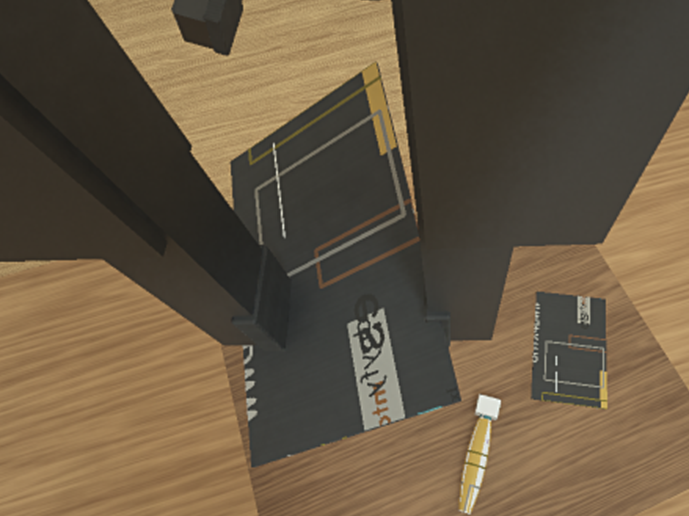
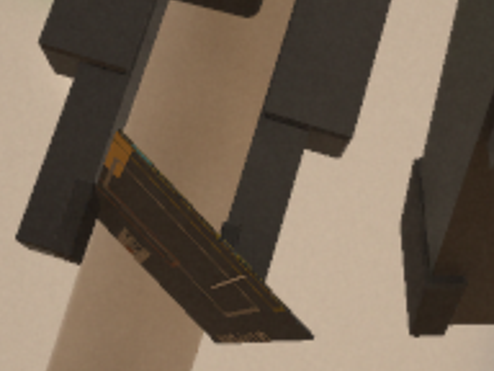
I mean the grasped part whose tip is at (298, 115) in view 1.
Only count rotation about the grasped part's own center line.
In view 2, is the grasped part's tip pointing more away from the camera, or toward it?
toward

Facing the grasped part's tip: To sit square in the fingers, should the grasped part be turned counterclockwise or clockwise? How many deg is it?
counterclockwise, 28.2°

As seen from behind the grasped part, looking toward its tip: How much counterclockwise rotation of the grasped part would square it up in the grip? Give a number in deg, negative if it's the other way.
-28.2
